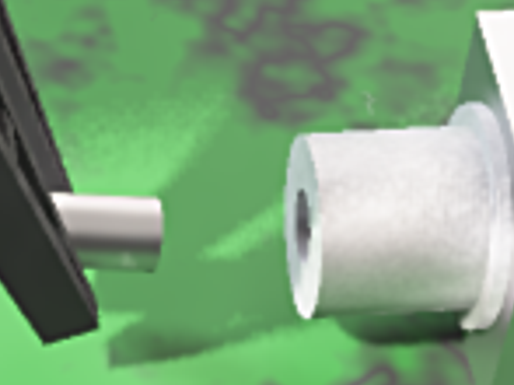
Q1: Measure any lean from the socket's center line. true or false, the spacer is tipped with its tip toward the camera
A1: false
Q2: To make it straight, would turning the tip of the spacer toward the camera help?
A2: Yes
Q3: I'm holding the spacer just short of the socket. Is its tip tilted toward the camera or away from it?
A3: Away from the camera.
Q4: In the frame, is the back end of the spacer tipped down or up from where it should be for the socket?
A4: up
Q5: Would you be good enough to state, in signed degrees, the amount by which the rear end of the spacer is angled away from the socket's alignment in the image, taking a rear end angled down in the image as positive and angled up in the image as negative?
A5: -5°
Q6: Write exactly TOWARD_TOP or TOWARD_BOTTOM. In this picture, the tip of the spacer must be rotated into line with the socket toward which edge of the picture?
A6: TOWARD_TOP
